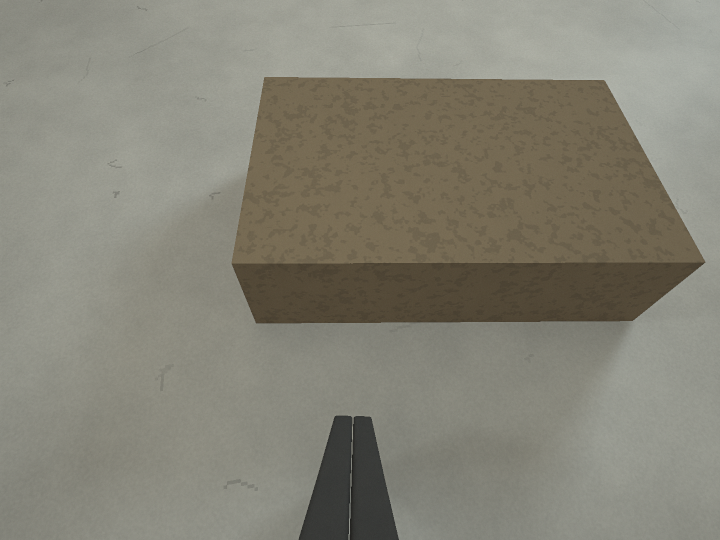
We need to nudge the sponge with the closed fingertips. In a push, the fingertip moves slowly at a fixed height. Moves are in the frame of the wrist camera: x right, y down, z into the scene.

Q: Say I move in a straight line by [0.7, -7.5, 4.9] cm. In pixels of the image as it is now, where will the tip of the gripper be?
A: [374, 159]

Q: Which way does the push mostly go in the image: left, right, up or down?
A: up

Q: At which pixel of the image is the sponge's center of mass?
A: [441, 194]

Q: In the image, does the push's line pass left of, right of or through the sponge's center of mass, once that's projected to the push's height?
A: Left of it

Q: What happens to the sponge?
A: It slides, and turns clockwise by about 40° (seen from above).

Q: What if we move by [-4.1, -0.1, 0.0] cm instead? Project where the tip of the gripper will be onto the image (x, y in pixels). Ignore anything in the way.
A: [167, 436]

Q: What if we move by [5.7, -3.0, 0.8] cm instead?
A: [591, 301]

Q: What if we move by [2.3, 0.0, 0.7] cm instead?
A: [449, 429]
